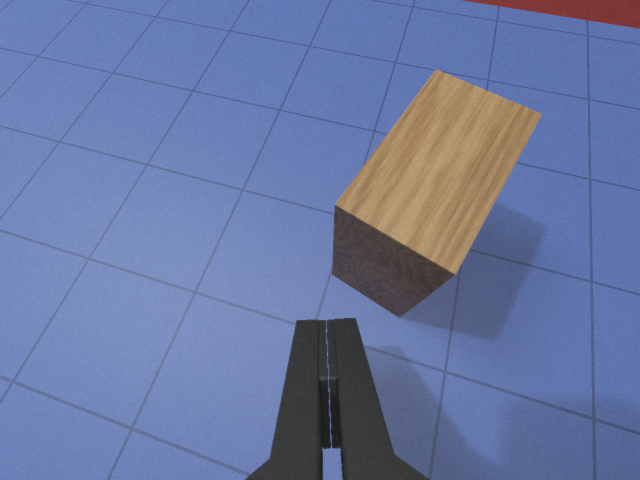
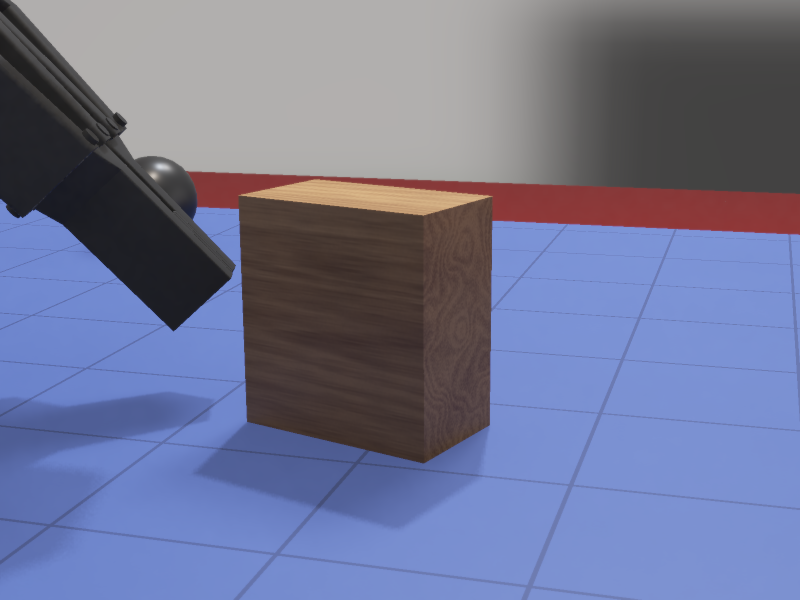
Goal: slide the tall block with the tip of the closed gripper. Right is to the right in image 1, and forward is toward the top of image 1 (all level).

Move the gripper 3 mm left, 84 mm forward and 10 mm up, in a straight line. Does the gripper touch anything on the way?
Yes.

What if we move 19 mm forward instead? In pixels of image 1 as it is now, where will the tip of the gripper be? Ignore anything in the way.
[326, 289]
